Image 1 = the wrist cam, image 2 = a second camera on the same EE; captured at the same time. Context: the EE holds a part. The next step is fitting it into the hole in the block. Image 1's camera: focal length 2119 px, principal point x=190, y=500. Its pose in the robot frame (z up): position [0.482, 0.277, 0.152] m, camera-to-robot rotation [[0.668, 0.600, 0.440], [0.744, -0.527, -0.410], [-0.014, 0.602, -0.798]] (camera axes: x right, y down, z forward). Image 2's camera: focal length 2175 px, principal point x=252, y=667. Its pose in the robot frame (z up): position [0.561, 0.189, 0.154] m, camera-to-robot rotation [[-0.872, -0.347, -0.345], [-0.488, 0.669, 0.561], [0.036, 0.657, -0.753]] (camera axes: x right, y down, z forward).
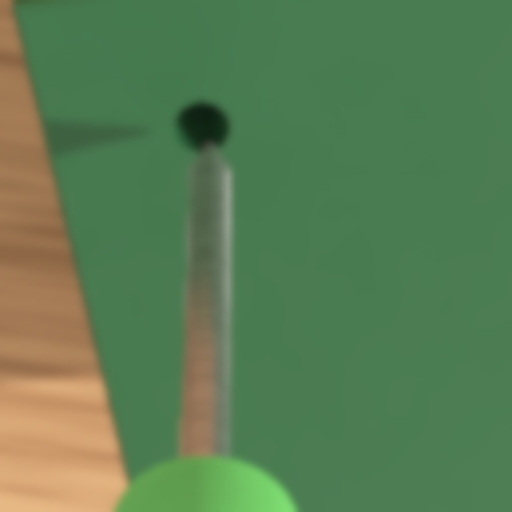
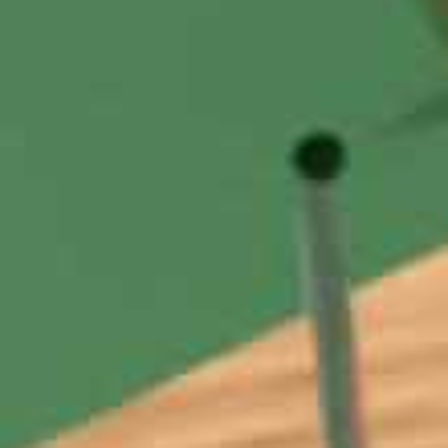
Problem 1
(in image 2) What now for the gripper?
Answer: It's lined up and straight, so push it straight in.

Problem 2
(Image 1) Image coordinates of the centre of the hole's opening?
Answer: x=202, y=127

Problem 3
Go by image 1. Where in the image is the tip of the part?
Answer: x=209, y=144

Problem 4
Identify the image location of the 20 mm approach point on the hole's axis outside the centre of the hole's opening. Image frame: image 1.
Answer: x=198, y=307

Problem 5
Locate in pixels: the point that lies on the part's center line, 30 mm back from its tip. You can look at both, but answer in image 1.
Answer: x=205, y=445

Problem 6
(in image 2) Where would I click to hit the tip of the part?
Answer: x=315, y=181

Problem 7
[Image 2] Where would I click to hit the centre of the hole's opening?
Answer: x=320, y=158

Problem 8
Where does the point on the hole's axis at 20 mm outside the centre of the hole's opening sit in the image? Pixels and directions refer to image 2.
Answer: x=343, y=346

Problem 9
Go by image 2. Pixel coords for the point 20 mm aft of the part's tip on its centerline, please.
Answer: x=338, y=375

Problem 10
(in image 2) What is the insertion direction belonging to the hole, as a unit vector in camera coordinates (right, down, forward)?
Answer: [-0.04, -0.66, 0.75]

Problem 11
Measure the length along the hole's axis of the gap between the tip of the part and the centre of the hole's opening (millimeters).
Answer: 2.3 mm

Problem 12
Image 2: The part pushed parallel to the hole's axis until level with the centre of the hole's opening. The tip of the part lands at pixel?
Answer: x=313, y=162

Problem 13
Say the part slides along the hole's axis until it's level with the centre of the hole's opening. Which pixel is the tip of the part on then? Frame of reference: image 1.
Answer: x=209, y=126
